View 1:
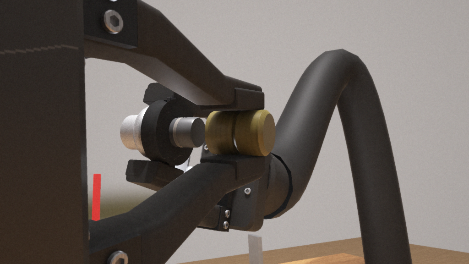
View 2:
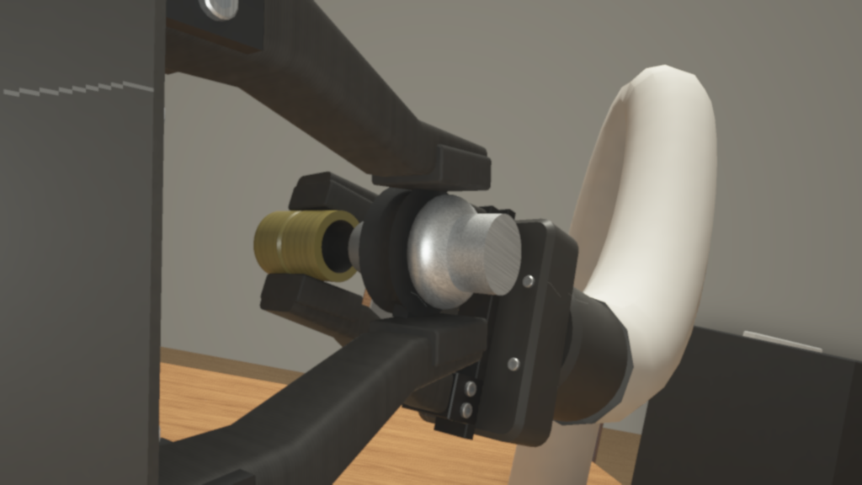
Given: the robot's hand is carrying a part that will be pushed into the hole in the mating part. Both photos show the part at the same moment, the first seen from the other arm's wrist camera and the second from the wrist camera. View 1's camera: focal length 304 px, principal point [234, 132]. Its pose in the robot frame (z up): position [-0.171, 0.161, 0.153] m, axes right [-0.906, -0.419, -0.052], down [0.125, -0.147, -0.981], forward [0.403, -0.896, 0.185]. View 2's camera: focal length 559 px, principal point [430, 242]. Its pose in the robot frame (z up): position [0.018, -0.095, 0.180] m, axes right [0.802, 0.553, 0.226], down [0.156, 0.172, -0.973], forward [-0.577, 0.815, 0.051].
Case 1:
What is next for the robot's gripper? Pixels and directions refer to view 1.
It's lined up and straight, so push it straight in.
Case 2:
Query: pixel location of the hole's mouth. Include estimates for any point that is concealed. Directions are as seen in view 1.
[215, 132]
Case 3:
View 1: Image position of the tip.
[198, 132]
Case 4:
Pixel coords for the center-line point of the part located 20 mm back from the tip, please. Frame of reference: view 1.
[167, 132]
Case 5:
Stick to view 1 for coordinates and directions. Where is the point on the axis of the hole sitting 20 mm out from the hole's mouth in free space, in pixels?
[182, 132]
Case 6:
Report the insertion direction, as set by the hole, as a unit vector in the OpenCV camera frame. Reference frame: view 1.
[0.91, 0.00, -0.42]
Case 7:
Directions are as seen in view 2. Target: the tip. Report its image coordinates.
[366, 247]
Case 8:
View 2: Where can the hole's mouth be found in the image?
[340, 246]
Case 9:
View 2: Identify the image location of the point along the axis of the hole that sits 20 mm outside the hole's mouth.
[393, 248]
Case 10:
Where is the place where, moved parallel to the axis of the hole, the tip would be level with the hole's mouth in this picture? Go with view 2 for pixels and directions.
[340, 246]
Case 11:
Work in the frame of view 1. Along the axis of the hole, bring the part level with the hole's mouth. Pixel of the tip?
[215, 132]
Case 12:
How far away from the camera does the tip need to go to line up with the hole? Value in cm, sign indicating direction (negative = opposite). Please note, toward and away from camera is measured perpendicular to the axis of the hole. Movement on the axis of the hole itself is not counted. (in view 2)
0.00
